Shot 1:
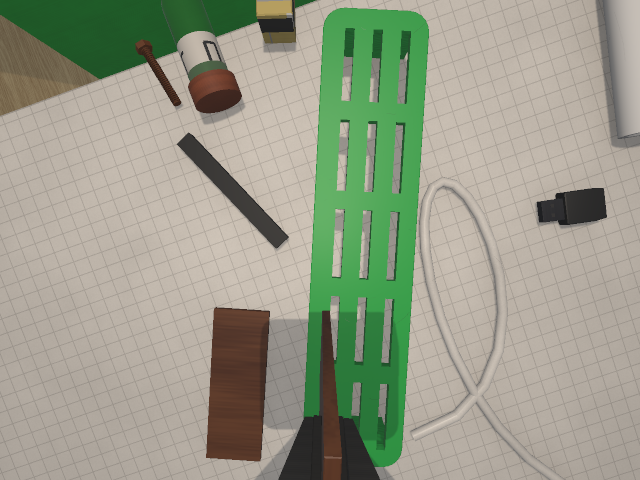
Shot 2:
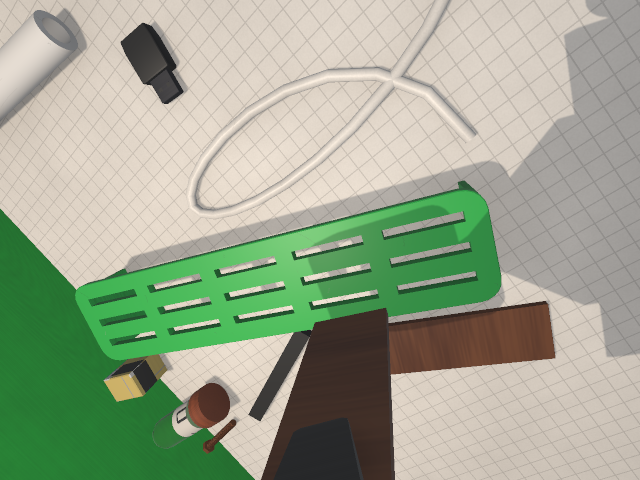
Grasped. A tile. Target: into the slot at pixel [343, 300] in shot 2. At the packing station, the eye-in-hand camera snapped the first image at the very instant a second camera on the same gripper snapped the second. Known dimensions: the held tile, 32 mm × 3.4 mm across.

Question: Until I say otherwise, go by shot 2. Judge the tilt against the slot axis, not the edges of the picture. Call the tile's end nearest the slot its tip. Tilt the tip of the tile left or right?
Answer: Right

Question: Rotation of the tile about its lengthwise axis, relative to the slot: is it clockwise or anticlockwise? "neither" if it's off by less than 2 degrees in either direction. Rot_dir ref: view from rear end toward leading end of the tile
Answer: neither

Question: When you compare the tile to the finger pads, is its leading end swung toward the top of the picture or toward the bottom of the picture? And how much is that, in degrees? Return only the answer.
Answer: 0 degrees

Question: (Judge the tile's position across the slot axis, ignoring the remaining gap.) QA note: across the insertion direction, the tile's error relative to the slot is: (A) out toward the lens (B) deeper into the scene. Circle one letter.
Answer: B

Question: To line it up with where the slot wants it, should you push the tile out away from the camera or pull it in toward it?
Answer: Pull in

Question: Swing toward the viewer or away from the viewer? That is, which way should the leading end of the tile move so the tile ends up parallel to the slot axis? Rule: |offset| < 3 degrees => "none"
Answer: none

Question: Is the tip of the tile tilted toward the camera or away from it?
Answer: away
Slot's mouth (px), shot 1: (333, 330)
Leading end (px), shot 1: (324, 344)
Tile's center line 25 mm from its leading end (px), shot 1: (325, 371)
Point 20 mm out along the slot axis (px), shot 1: (335, 344)
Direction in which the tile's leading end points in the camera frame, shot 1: [0.00, -0.10, 0.99]
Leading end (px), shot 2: (350, 318)
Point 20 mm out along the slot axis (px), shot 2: (335, 323)
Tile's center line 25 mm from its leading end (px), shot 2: (345, 353)
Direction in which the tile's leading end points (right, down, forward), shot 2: [0.16, -0.29, 0.94]
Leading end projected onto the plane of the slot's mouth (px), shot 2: (353, 307)
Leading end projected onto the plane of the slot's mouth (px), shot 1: (324, 337)
